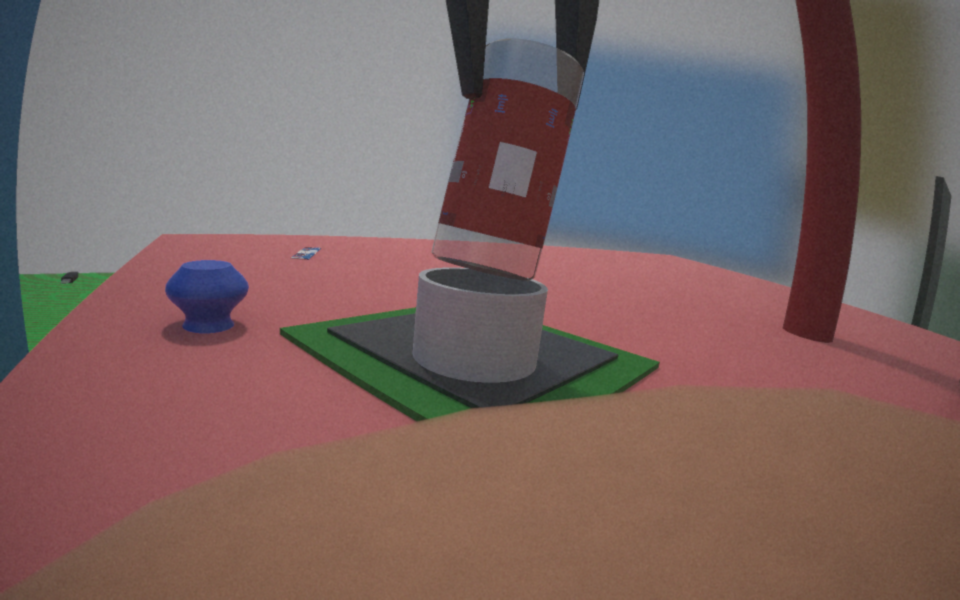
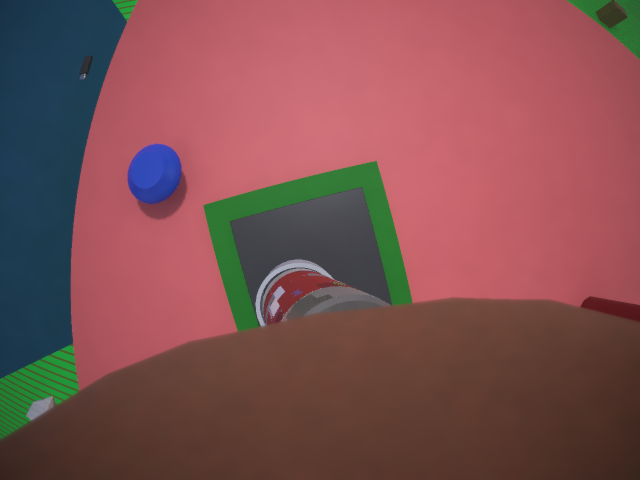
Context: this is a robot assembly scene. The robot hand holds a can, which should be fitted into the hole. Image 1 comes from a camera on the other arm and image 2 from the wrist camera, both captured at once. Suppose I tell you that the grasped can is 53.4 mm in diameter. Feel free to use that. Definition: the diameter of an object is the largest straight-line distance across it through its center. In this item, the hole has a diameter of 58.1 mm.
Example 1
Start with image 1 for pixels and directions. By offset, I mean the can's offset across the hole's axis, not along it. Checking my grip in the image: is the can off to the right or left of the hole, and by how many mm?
Left, 1.3 mm
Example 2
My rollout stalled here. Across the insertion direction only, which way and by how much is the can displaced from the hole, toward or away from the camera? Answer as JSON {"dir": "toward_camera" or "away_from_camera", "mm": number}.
{"dir": "away_from_camera", "mm": 1.8}
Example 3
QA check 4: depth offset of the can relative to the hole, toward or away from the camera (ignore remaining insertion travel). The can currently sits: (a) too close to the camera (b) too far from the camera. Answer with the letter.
b
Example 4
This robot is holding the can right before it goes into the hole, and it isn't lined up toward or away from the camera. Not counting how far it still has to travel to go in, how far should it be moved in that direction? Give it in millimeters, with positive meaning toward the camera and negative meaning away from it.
+1.8 mm
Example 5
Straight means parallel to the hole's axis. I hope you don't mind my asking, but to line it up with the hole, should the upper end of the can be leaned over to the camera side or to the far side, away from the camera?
Camera side
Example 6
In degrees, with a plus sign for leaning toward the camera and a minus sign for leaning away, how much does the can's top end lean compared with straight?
-5°
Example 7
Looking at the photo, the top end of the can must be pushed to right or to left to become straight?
left
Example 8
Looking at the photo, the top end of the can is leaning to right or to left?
right
